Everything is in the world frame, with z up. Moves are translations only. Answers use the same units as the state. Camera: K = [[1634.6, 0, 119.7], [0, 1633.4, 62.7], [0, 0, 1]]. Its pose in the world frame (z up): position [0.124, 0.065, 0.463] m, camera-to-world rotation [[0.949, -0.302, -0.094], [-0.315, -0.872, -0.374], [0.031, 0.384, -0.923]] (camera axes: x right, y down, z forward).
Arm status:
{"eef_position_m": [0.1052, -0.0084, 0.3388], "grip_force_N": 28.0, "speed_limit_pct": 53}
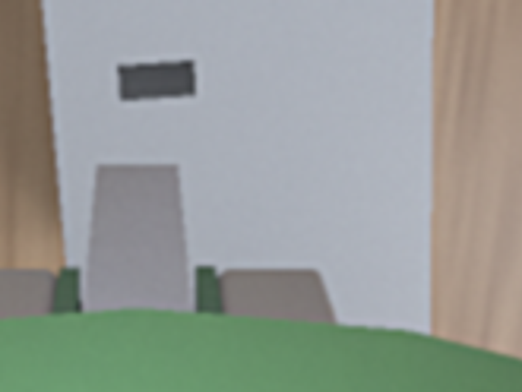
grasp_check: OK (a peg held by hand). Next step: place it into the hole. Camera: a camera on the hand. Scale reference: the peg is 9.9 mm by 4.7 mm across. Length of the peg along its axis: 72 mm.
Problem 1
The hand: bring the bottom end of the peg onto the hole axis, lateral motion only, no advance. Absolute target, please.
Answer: [0.1091, -0.0091, 0.3388]
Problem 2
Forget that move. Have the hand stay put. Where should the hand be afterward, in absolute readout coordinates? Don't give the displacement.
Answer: [0.1052, -0.0084, 0.3388]
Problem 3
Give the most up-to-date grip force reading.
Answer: 28.0 N
